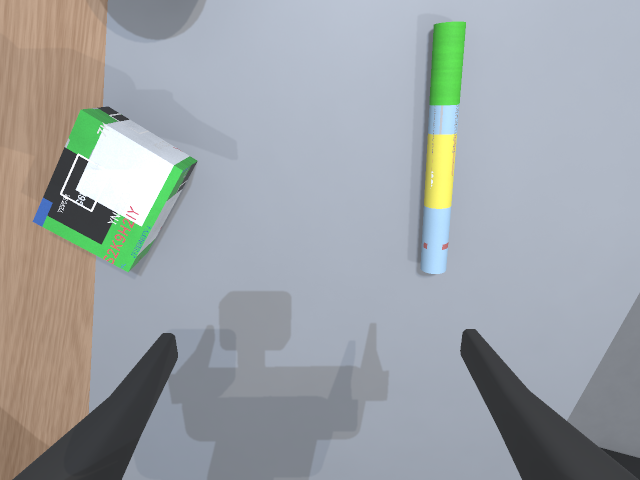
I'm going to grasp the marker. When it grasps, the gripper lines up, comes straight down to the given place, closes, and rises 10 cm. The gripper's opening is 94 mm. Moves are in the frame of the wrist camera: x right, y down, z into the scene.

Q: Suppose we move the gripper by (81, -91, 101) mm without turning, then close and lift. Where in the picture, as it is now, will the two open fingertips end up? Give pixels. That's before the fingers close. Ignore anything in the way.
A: (378, 143) and (541, 141)

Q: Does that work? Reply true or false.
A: true
